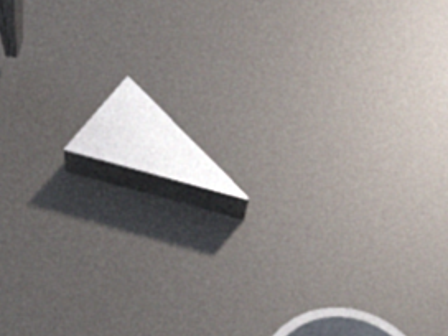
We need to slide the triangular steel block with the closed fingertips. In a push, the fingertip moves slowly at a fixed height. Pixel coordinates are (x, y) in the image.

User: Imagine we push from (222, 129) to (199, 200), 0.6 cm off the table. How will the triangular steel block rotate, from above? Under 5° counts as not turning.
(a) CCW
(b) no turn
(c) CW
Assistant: c
